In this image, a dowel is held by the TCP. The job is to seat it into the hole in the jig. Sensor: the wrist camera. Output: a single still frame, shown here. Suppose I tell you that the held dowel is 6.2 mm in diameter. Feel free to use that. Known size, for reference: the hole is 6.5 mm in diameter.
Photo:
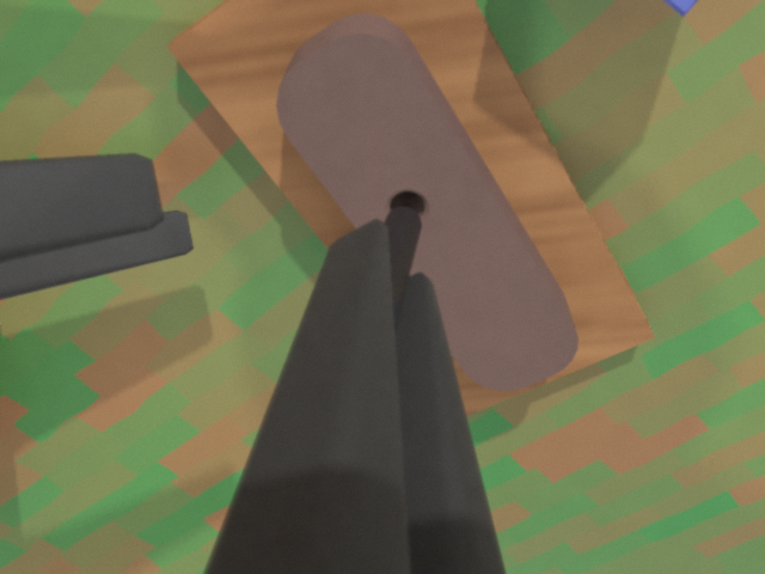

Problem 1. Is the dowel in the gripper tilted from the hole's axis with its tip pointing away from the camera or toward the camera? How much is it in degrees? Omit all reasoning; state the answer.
Away, 11°
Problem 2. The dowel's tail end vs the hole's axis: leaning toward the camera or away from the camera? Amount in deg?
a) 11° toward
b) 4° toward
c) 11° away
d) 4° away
a
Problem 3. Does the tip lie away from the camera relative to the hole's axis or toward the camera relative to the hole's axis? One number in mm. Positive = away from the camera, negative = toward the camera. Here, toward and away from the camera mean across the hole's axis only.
-3.4
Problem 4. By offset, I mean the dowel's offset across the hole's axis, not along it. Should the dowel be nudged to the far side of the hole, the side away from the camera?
Yes
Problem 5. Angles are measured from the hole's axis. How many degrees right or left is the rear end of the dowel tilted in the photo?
6° left.
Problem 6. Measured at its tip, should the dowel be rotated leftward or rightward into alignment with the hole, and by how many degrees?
Leftward, 6°
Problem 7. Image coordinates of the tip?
(403, 224)
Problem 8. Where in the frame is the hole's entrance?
(407, 209)
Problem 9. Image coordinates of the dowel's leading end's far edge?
(402, 241)
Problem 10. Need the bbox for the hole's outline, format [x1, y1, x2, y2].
[389, 193, 425, 224]
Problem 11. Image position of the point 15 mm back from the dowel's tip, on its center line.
(392, 258)
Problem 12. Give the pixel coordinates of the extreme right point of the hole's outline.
(425, 209)
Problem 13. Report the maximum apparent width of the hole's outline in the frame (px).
36 px
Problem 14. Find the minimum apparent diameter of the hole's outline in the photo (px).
31 px
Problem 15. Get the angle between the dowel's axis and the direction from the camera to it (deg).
20°
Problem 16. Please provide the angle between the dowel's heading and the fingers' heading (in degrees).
19°
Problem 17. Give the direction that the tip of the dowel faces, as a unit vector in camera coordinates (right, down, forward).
[0.13, -0.41, 0.90]
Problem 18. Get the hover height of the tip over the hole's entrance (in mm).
11.4 mm
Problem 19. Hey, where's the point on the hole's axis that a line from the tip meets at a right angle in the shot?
(407, 242)
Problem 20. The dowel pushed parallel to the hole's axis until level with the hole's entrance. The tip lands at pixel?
(403, 192)
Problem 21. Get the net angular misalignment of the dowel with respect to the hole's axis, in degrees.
13°
